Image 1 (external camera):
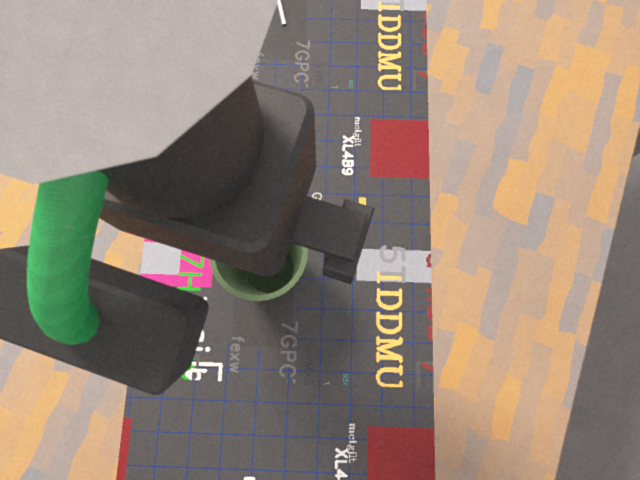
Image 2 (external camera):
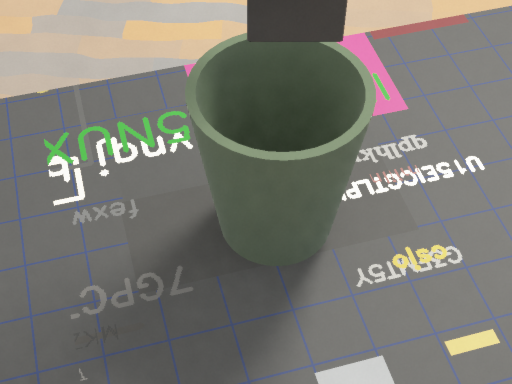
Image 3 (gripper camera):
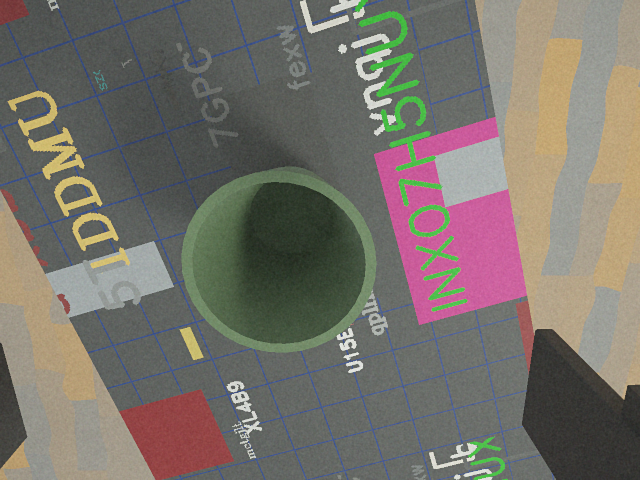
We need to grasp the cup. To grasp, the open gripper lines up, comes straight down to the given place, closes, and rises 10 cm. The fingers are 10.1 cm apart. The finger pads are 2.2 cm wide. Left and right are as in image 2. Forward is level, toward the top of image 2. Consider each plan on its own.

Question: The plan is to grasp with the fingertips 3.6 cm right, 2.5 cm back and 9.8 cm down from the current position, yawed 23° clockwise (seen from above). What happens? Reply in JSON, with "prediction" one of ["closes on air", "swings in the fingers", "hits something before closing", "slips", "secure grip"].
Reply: {"prediction": "slips"}

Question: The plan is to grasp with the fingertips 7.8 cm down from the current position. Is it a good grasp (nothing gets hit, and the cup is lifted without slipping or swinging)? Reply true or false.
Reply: true

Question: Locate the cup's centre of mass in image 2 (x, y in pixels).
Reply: [277, 164]

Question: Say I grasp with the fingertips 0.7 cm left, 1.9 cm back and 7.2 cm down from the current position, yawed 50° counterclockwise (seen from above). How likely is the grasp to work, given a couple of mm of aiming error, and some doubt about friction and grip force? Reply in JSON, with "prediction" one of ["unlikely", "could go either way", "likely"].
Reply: {"prediction": "likely"}

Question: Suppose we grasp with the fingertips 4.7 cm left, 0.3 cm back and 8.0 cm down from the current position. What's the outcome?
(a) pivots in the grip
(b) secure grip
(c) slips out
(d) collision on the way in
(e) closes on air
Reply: e

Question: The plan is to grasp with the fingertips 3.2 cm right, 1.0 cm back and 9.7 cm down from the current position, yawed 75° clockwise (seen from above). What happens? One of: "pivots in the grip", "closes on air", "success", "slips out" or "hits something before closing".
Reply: hits something before closing

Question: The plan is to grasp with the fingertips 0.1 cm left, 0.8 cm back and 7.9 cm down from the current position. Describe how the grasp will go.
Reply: It's held firmly, and lifts cleanly.

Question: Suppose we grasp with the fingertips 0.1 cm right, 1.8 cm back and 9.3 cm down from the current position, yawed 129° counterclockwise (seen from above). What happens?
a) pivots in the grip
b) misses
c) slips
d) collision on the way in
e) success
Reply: e

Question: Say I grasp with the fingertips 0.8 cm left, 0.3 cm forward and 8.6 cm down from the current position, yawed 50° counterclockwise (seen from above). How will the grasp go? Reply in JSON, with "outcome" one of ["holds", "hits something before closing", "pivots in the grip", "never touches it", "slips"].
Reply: {"outcome": "holds"}

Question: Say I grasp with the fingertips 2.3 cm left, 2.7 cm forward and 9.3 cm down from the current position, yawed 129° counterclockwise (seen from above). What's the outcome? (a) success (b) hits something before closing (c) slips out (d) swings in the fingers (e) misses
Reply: c
